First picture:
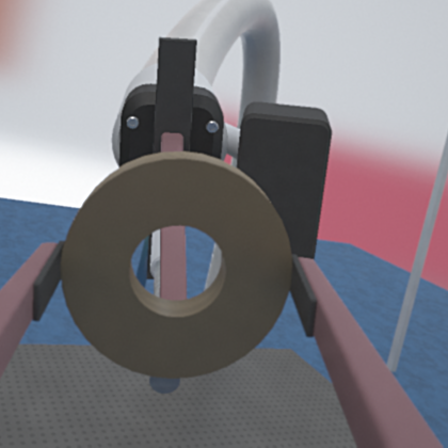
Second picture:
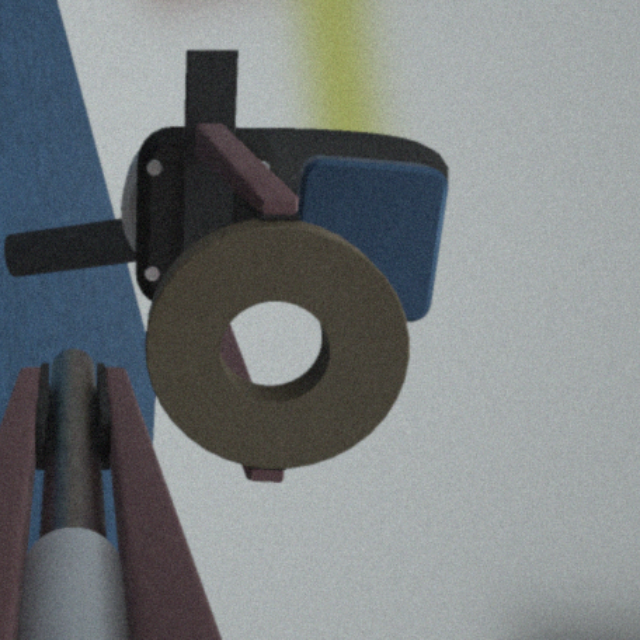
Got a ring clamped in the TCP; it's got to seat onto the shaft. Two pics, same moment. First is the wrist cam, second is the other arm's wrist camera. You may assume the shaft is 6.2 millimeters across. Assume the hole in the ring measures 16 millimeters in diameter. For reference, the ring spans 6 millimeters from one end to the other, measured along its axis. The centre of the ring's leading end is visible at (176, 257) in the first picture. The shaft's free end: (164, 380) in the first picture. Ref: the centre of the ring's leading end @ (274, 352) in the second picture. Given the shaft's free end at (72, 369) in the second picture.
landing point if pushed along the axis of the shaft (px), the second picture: (283, 365)
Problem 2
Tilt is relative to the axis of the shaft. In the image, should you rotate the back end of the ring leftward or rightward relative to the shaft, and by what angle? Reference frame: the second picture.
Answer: Leftward, 7.0°
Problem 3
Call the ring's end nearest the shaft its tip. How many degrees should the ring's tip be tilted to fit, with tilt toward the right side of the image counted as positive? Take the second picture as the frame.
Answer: 7.0°
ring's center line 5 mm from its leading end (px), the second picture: (270, 340)
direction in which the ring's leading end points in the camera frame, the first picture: [-0.06, -0.15, 0.99]
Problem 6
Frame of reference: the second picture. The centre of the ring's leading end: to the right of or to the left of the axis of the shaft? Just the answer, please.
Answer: right
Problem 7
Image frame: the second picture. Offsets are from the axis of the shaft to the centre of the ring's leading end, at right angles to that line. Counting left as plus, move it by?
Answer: 28.5 mm
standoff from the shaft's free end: 4.9 mm
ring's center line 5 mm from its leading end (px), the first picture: (177, 269)
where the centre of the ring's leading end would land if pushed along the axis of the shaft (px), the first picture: (176, 244)
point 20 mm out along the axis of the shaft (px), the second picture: (72, 322)
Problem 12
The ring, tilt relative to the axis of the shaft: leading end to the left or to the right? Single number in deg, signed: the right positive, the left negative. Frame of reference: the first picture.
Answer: -0.9
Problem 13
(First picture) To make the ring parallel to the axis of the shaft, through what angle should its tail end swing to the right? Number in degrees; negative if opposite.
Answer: -0.9
